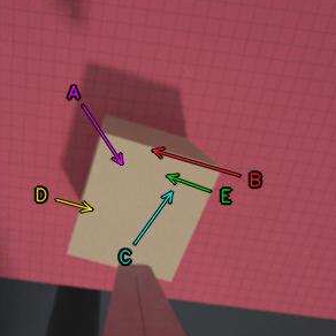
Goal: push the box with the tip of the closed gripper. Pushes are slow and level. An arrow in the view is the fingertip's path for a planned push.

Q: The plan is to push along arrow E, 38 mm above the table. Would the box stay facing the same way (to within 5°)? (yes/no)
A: no
